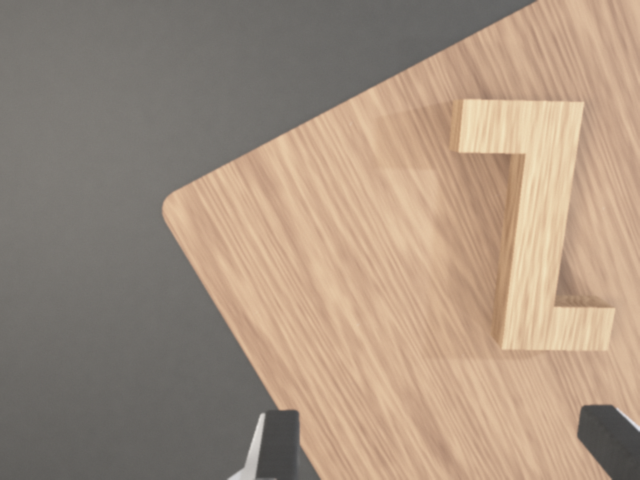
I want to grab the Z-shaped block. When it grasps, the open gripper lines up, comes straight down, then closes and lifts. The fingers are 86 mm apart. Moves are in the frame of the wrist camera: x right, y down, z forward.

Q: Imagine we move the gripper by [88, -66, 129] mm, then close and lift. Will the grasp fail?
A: No

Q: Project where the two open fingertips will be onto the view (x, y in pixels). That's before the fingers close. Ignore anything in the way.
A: [464, 224] and [615, 222]

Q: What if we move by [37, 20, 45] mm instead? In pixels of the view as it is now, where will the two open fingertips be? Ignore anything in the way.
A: [396, 432] and [610, 429]

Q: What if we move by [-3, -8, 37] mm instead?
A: [295, 368] and [520, 365]

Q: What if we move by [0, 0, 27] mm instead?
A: [302, 397] and [538, 394]

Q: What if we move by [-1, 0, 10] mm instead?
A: [298, 415] and [560, 410]

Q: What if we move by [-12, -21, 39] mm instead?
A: [274, 334] and [495, 331]

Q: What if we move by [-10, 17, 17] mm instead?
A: [271, 458] and [522, 454]
